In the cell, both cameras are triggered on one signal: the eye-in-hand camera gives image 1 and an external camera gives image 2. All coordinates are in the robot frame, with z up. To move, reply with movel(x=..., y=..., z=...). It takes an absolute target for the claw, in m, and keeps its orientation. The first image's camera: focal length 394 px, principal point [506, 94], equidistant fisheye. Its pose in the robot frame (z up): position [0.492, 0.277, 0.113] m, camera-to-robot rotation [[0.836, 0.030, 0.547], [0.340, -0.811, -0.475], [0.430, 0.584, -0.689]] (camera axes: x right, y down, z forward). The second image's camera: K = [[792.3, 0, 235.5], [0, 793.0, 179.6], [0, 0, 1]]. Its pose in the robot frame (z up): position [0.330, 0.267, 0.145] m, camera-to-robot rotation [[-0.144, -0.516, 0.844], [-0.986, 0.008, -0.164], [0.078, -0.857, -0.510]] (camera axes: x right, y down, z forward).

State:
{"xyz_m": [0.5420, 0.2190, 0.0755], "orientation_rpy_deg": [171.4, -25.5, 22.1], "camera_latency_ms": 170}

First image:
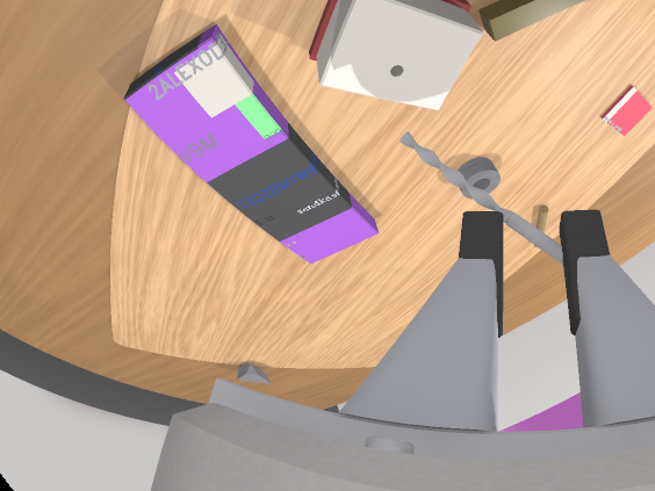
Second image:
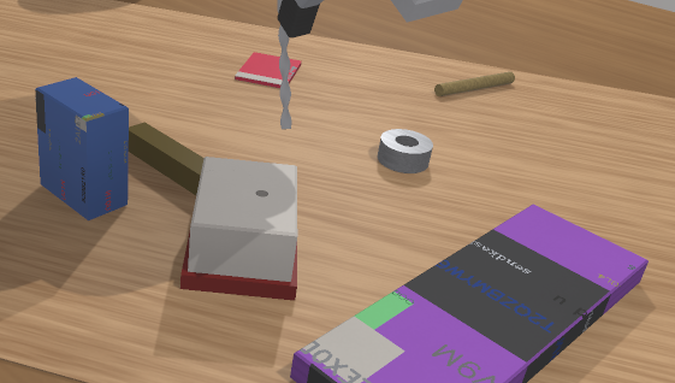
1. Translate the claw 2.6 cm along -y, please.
movel(x=0.5420, y=0.1930, z=0.0755)
